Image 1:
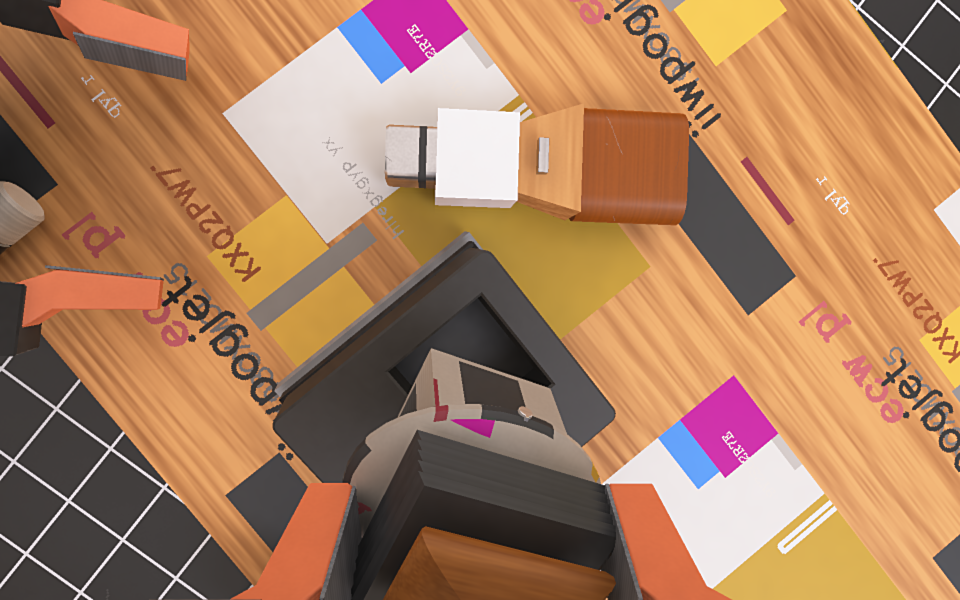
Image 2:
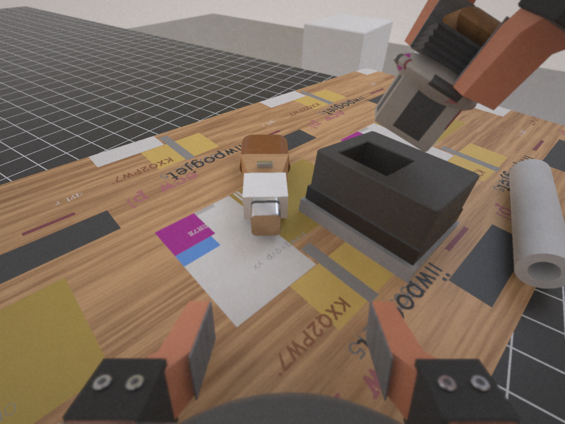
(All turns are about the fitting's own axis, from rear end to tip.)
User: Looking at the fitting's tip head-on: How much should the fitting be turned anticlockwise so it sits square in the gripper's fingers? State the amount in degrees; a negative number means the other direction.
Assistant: -25

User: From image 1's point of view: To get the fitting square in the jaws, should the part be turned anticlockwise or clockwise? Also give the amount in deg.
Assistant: 25° anticlockwise

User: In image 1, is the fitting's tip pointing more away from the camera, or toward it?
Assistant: Away

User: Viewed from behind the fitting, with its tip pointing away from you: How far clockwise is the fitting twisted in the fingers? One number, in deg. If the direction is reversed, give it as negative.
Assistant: 25

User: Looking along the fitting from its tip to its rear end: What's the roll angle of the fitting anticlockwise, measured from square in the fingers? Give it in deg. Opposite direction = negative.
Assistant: 25
